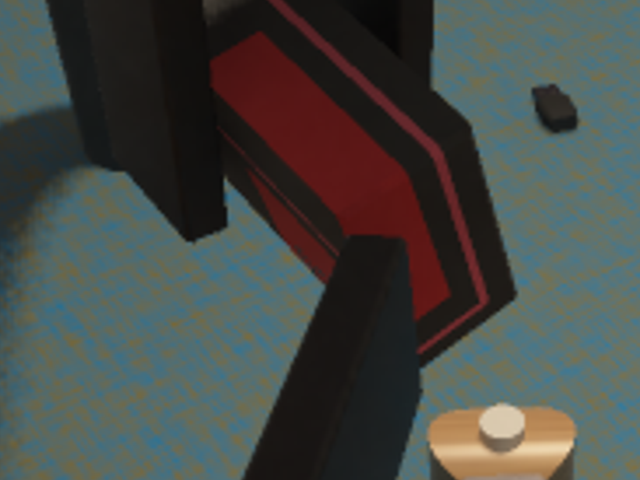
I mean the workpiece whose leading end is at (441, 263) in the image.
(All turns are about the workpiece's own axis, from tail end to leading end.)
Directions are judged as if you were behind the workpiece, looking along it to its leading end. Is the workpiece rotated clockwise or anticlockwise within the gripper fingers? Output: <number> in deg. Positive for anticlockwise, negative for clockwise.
-16
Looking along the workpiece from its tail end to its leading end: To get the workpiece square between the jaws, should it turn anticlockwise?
yes
